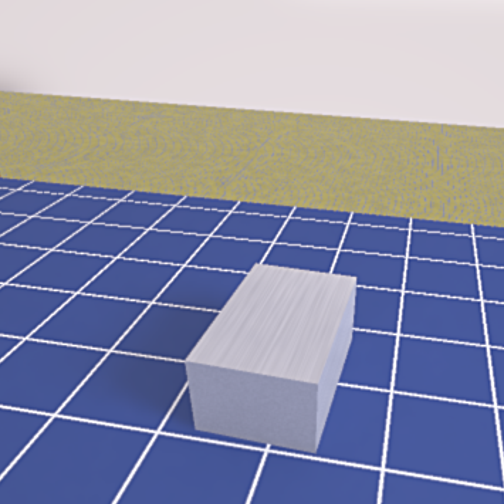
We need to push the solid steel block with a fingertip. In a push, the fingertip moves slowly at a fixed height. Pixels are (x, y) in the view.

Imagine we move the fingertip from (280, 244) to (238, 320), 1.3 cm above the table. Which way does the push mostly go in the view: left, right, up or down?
down

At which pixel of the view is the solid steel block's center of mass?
(282, 347)

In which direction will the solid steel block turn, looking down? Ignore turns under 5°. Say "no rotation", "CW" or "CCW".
CCW
